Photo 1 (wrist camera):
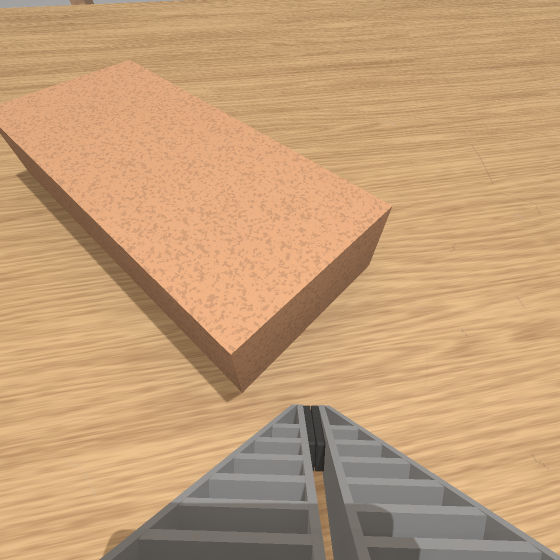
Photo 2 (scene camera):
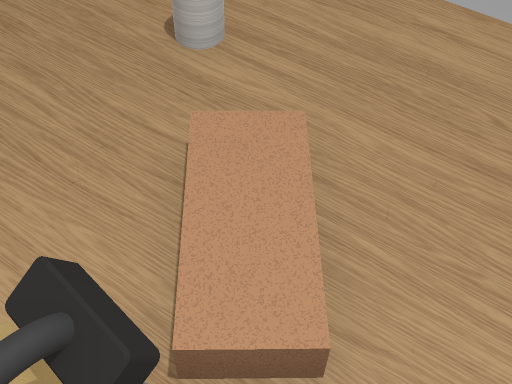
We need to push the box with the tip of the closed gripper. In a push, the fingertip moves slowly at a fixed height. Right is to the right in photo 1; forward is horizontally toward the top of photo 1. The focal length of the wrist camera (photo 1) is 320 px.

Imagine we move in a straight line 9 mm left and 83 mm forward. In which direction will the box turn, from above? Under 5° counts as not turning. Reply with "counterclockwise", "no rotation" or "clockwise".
counterclockwise

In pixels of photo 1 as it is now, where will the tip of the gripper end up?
(280, 223)

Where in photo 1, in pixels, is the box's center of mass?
(172, 186)

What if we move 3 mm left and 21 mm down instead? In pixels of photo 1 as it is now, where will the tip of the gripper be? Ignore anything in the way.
(297, 429)

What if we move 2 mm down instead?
(309, 418)

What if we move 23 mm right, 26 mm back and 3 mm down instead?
(399, 522)

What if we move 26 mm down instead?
(303, 432)
